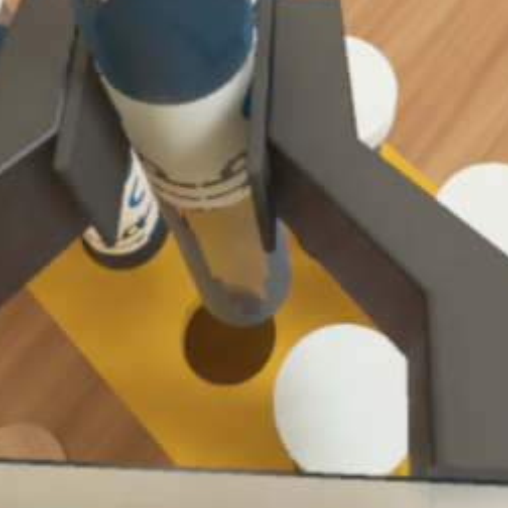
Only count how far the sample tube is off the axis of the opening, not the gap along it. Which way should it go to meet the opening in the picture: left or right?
Left
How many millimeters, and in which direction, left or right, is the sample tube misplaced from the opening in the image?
7 mm, right
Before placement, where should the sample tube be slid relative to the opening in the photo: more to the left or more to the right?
It should be slid more to the left.
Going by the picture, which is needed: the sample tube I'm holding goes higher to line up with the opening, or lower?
lower
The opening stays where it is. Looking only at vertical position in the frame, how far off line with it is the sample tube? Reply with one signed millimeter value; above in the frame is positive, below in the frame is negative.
+1 mm
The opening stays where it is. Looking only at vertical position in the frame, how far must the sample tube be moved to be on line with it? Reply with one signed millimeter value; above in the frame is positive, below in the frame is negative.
-1 mm
